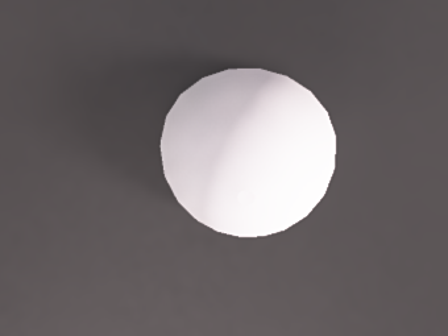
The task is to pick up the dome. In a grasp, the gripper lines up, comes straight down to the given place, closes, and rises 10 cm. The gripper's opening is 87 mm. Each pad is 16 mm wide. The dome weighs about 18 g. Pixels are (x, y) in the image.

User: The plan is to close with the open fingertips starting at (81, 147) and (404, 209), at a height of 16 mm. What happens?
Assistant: It slips out of the fingers as they lift.
